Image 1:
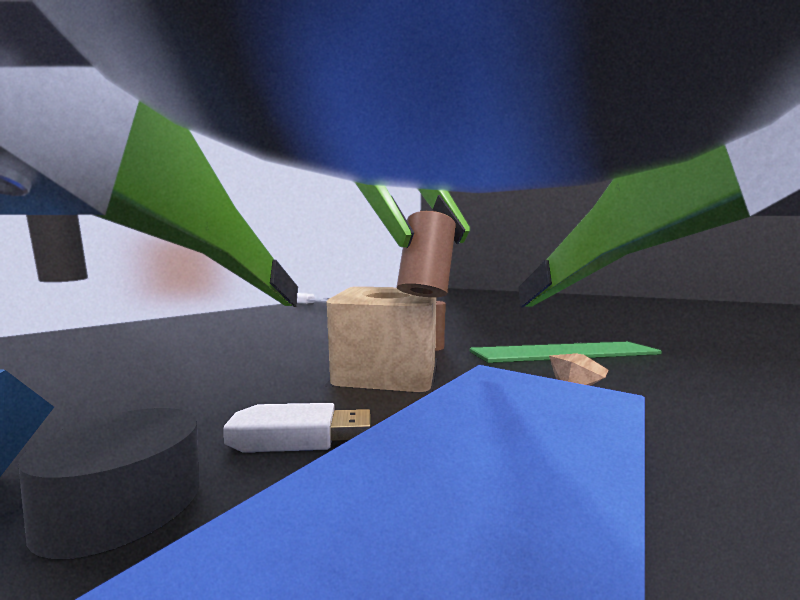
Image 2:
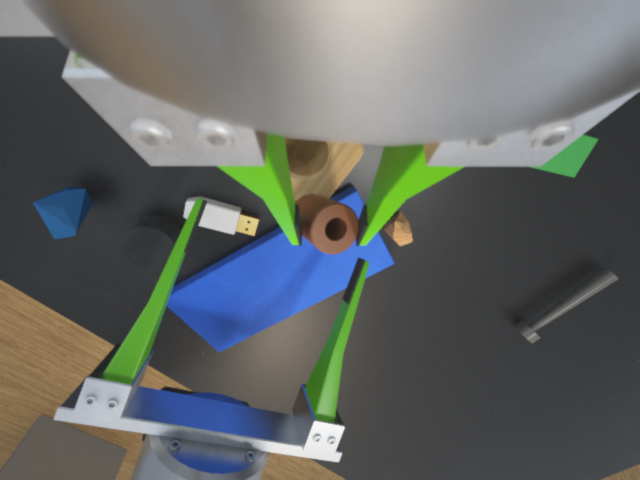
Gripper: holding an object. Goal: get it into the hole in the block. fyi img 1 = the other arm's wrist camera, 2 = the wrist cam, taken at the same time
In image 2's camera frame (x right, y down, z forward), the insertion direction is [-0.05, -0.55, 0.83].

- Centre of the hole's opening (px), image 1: (388, 293)
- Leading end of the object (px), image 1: (421, 290)
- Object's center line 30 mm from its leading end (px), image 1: (431, 223)
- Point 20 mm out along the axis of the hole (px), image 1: (387, 251)
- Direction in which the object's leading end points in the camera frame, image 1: [-0.15, 0.97, -0.20]
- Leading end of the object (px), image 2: (310, 215)
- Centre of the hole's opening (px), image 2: (304, 153)
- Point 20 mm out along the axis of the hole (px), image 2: (304, 170)
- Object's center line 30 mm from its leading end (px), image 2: (335, 229)
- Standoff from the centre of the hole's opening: 5.5 mm
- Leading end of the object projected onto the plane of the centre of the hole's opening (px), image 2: (310, 210)
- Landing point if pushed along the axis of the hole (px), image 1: (421, 304)

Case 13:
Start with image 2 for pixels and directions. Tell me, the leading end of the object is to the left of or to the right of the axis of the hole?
Right

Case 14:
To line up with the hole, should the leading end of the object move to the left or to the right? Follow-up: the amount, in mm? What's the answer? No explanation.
Left, 2.2 mm

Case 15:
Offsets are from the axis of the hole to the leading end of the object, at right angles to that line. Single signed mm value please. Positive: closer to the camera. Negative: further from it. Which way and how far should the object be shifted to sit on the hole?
28.4

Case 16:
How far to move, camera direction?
28.4 mm toward the camera.

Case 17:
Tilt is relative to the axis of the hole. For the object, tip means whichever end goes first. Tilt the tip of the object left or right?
Right

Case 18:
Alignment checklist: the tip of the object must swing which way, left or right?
right

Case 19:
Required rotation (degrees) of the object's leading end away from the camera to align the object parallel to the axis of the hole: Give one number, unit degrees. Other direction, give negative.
-17.8

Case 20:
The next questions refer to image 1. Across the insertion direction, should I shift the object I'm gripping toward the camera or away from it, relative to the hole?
I should shift it away from the camera.

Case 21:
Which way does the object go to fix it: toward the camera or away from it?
Away from the camera, 24.3 mm.

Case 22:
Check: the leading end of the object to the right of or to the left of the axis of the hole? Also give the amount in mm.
Right, 14.8 mm

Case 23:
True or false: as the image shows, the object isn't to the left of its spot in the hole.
True
